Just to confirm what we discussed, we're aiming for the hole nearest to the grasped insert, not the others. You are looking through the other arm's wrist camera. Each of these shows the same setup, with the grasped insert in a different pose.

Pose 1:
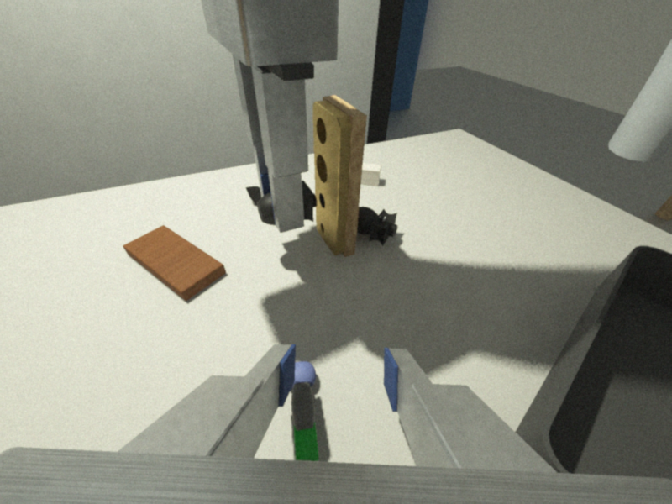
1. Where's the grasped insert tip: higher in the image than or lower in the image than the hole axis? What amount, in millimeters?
2.2 mm higher
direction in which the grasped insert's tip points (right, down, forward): [0.90, -0.28, 0.33]

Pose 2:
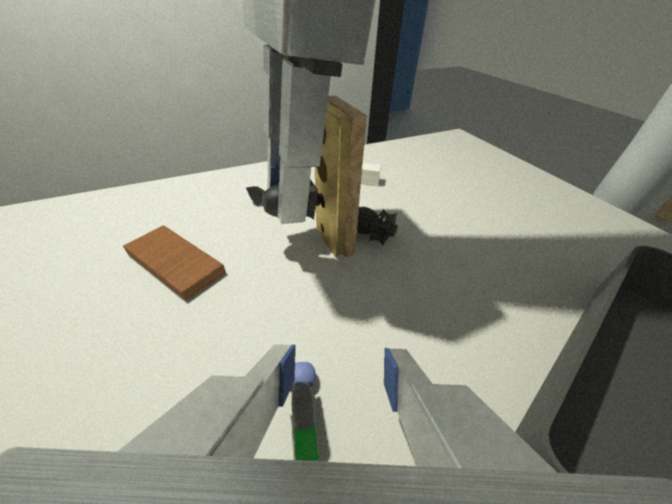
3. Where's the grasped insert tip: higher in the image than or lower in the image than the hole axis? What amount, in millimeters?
2.1 mm higher
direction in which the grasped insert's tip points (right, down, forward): [0.91, -0.13, 0.38]

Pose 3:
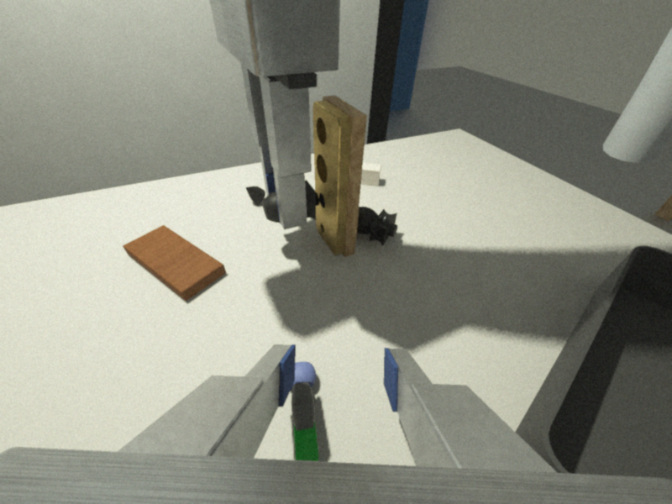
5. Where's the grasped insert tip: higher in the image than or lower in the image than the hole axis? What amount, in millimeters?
2.8 mm higher
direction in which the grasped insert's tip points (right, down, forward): [0.91, -0.28, 0.32]

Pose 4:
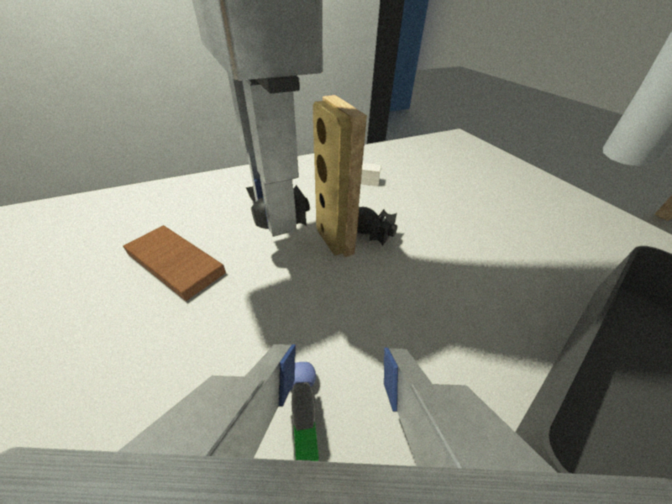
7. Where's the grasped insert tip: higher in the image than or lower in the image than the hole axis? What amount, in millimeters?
0.0 mm
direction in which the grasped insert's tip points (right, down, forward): [0.91, -0.28, 0.32]

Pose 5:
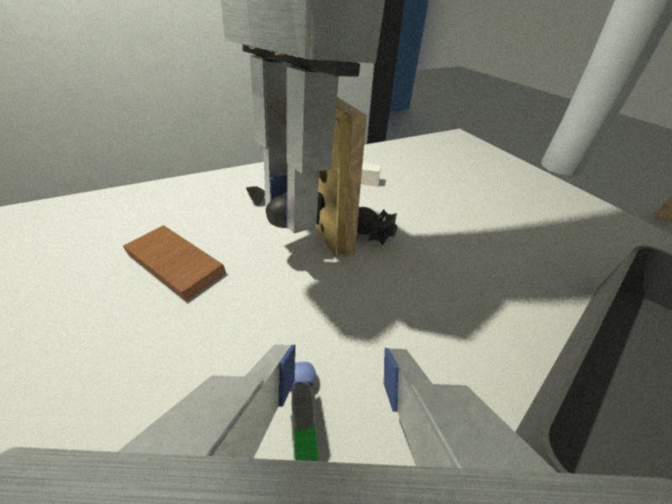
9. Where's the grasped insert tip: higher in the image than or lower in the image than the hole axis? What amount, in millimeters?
2.0 mm lower
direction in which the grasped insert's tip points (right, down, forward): [0.81, -0.28, 0.51]

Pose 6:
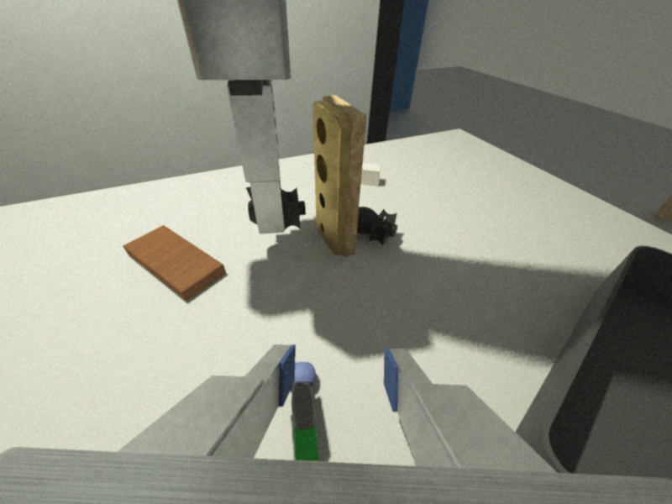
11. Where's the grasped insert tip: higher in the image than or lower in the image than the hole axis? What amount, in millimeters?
2.6 mm lower
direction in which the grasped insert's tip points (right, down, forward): [0.99, -0.09, 0.14]

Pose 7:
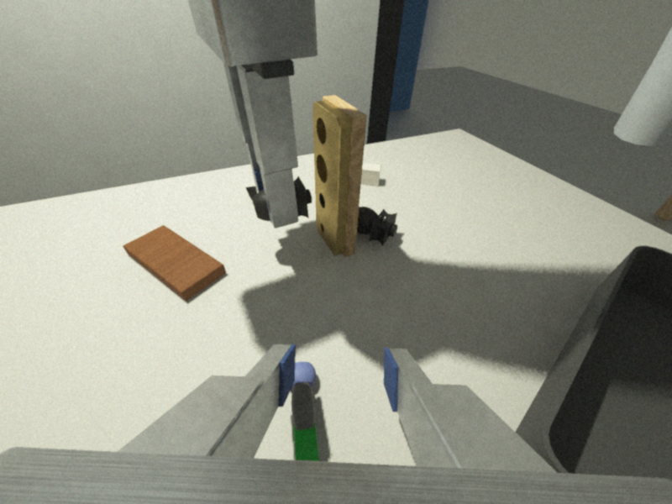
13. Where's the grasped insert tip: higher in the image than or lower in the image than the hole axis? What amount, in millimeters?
6.1 mm higher
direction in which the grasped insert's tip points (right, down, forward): [0.93, -0.27, 0.24]

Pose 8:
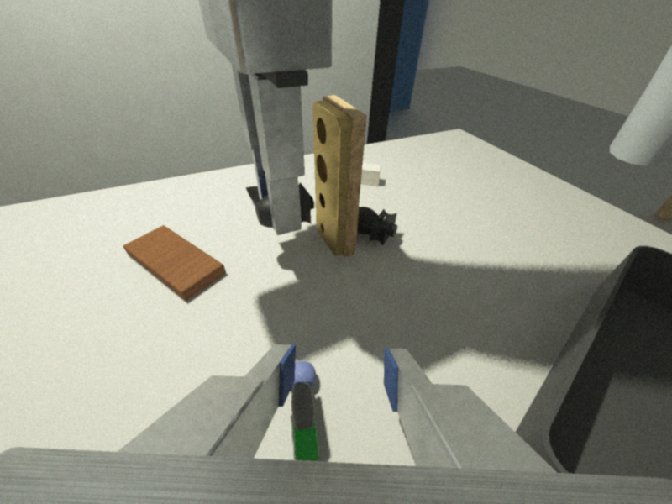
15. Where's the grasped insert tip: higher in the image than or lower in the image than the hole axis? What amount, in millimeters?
0.9 mm higher
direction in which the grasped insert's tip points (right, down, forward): [0.90, -0.29, 0.33]
